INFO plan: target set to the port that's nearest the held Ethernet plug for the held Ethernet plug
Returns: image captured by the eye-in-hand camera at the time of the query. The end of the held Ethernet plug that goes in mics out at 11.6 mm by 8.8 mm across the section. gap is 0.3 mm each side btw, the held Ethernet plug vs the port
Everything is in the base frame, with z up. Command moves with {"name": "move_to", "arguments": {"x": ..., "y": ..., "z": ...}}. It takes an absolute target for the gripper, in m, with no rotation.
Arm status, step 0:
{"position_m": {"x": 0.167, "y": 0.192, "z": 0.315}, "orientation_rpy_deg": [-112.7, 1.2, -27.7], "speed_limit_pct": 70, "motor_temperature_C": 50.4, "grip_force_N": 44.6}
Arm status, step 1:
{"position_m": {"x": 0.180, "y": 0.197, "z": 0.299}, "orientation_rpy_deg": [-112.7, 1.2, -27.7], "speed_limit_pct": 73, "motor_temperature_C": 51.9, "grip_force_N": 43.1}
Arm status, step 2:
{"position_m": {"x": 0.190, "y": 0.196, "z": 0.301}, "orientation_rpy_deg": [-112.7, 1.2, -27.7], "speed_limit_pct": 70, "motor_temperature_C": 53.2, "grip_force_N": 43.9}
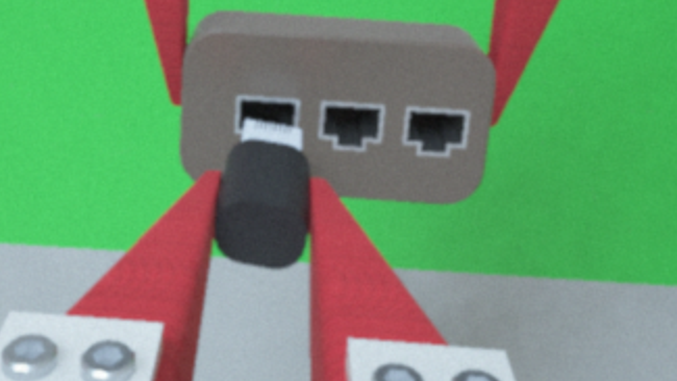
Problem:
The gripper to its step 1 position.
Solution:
{"name": "move_to", "arguments": {"x": 0.180, "y": 0.197, "z": 0.299}}
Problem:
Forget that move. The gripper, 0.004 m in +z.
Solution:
{"name": "move_to", "arguments": {"x": 0.190, "y": 0.196, "z": 0.305}}
